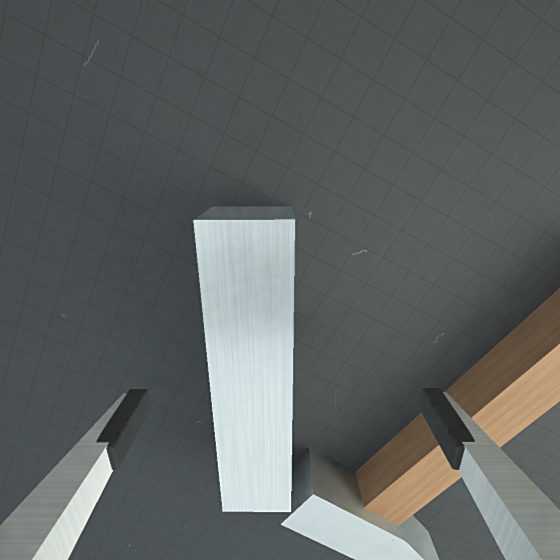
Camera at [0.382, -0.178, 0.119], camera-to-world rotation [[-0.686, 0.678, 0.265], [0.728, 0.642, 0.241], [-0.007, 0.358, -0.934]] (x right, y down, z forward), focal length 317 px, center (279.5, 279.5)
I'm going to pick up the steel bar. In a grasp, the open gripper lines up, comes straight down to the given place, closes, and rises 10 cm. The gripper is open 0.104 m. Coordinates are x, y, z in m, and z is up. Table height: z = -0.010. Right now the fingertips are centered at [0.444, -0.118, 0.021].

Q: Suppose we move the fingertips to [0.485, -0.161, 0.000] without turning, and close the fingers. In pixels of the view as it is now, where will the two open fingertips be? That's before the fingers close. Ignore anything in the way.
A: [37, 364] and [267, 363]

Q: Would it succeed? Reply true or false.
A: false
